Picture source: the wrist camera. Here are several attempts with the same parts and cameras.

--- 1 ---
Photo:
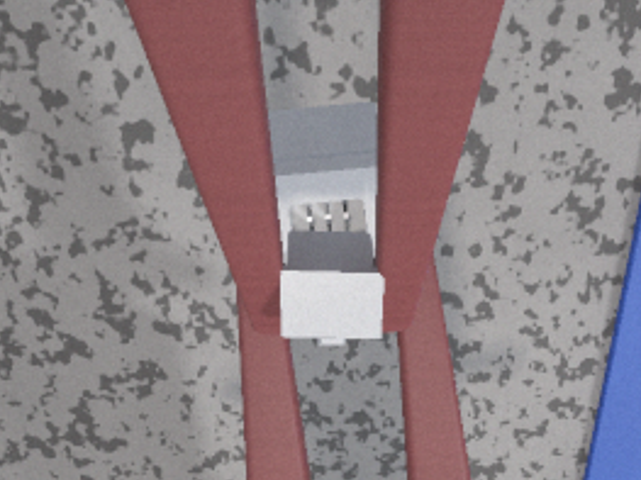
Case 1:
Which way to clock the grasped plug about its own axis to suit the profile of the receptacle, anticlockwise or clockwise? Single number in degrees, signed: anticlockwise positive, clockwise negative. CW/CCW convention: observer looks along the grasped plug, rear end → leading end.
+7
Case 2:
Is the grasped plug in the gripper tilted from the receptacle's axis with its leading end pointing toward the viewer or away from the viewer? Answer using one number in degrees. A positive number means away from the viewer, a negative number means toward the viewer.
0
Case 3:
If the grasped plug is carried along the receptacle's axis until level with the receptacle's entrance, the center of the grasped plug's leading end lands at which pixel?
[327, 208]
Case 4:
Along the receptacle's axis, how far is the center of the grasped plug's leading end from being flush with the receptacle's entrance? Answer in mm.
21.7 mm

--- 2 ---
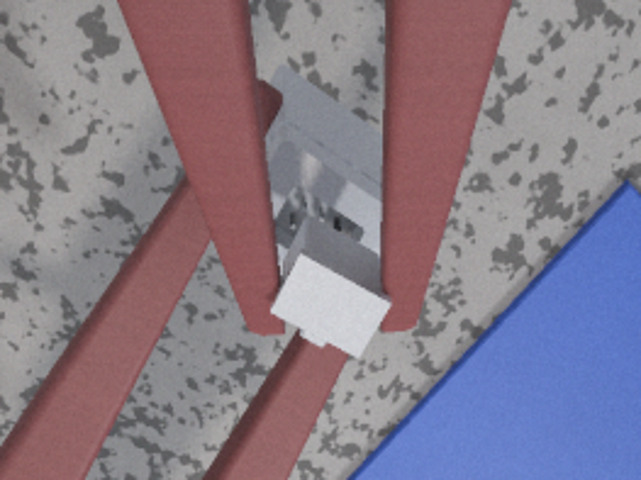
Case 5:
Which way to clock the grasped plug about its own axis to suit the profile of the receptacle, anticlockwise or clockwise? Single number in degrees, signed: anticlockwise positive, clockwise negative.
-4
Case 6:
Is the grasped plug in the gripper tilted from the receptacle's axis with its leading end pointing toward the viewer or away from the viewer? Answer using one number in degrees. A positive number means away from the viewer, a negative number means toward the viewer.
+1
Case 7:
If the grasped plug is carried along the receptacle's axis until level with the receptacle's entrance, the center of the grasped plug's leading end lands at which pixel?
[328, 236]
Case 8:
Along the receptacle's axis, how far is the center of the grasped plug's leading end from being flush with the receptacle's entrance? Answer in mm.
8.1 mm

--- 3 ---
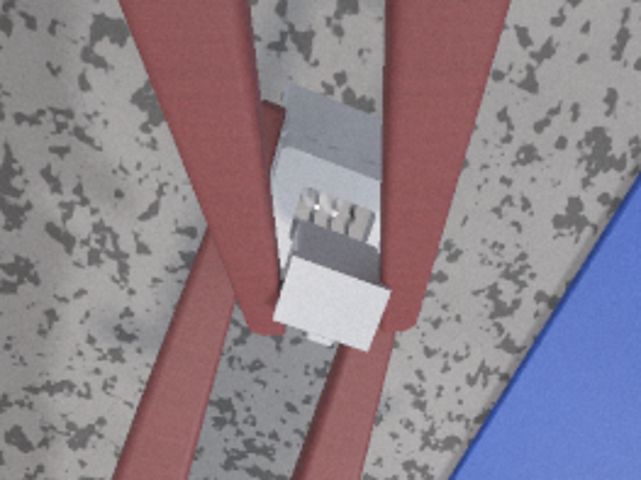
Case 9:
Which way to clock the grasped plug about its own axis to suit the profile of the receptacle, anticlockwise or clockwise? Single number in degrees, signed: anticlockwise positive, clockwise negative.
0
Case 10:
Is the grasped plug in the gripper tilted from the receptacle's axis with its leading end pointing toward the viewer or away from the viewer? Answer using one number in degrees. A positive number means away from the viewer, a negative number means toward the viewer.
0
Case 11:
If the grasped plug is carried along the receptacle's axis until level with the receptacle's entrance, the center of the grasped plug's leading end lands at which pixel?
[328, 215]
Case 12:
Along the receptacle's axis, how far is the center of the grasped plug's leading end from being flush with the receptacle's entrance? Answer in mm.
18.5 mm
